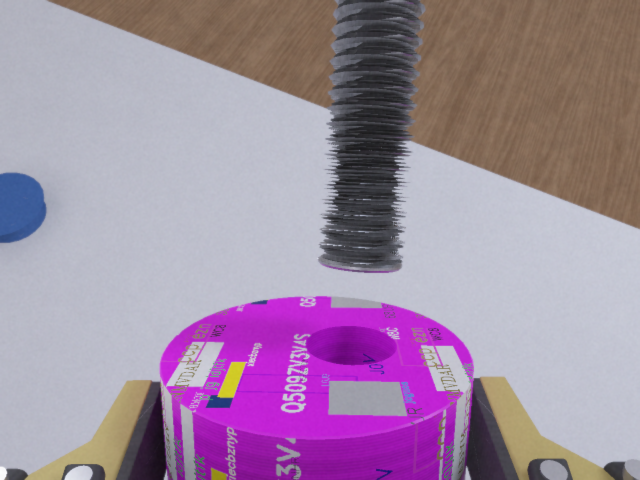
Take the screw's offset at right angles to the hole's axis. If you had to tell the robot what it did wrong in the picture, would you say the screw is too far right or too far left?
I'd say it's too far right.
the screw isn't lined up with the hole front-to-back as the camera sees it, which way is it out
back, away from the camera
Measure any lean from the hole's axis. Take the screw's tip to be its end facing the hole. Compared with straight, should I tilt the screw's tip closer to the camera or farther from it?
Farther from the camera.
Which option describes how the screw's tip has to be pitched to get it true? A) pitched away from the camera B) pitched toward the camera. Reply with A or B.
A
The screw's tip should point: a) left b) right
b
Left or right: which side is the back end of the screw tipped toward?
Right
